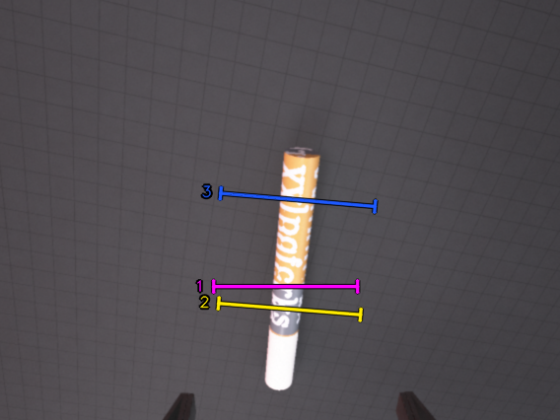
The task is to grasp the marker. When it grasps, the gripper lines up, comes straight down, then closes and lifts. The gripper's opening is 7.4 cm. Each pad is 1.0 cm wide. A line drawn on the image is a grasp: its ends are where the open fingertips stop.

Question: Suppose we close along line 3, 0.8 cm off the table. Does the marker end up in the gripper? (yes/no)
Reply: yes
